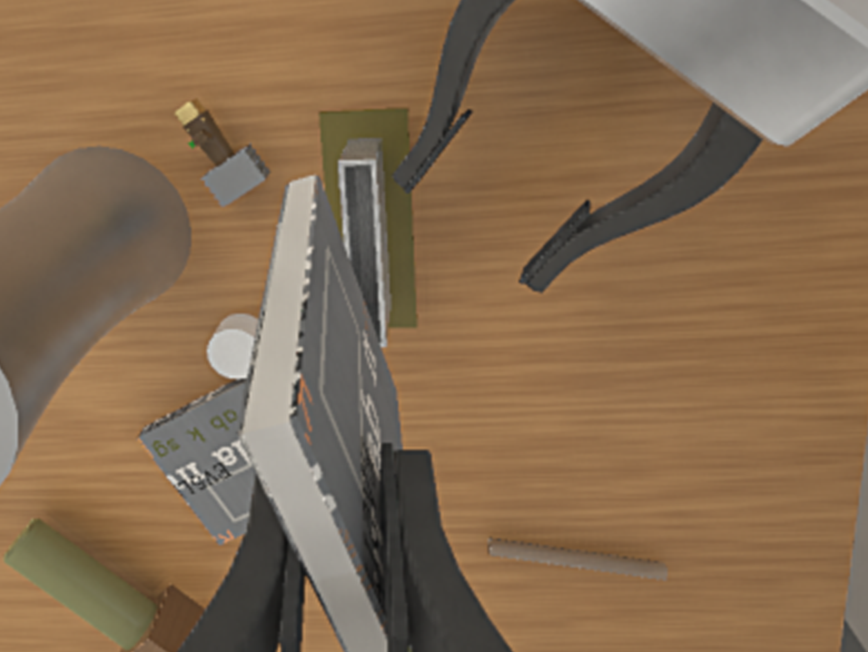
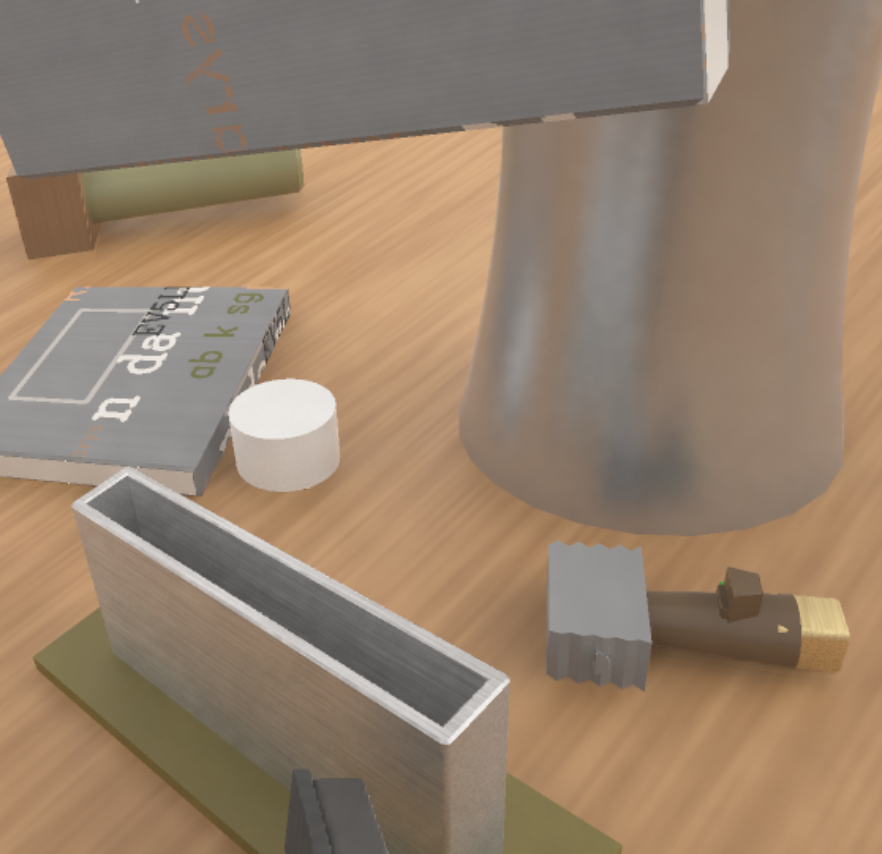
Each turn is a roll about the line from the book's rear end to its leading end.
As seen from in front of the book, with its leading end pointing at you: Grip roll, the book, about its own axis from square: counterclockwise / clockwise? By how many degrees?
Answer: clockwise, 18 deg
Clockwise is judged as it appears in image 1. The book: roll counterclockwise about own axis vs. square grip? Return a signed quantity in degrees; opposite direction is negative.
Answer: 18
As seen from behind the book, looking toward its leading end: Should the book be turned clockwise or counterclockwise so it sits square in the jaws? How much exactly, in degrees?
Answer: clockwise, 18 deg
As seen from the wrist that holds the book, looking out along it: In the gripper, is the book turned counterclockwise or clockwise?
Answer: counterclockwise
